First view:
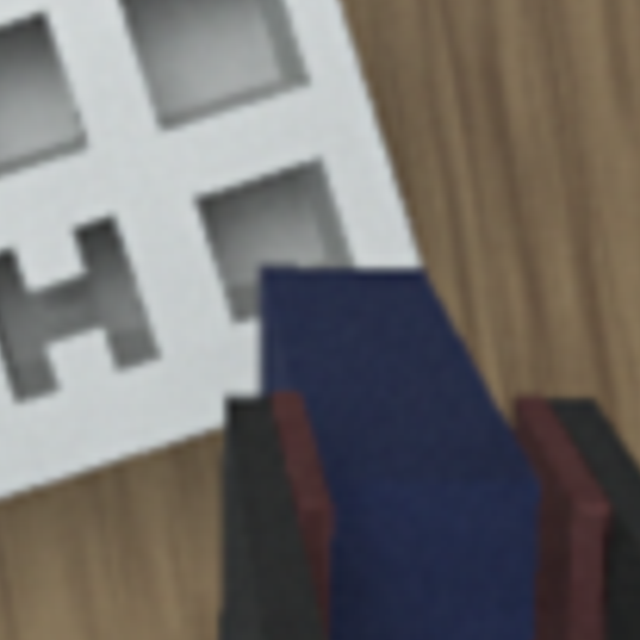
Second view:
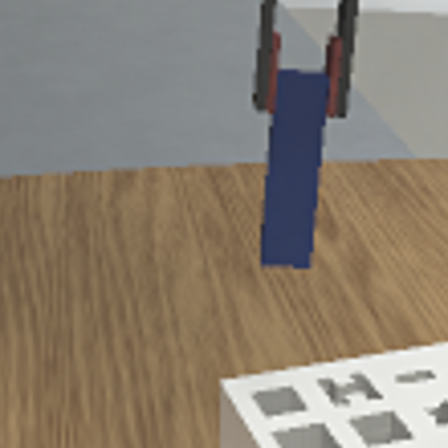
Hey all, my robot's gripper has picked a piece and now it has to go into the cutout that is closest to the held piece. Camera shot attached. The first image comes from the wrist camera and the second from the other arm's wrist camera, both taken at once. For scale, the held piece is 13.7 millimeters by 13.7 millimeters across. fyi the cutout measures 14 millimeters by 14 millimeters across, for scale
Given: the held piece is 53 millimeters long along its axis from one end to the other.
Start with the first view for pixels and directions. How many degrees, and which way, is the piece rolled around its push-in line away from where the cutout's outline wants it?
18° clockwise.

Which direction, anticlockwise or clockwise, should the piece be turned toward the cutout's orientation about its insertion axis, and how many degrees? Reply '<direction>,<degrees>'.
anticlockwise,18

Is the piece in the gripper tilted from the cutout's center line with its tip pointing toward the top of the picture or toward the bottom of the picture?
up

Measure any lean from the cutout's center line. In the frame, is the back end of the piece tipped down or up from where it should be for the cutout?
down

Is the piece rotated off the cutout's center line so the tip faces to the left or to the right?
right

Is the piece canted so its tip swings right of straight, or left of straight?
Right

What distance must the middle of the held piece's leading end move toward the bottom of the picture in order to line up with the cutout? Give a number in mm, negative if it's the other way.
-4.5
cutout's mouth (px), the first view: (277, 241)
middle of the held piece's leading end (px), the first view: (339, 345)
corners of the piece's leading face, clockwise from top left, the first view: (259, 265), (423, 266), (417, 424), (255, 422)
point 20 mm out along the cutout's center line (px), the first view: (303, 261)
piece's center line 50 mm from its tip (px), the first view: (417, 569)
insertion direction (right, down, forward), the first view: [-0.03, -0.04, 1.00]
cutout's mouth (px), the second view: (279, 401)
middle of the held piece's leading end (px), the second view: (284, 260)
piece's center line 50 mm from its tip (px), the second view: (300, 82)
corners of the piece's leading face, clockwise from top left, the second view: (259, 251), (306, 254), (310, 268), (261, 265)
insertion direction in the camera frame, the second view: [-0.08, 0.86, 0.51]
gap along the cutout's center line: 44.3 mm
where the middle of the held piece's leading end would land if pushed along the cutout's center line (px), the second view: (278, 393)
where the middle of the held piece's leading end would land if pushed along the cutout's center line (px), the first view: (275, 284)
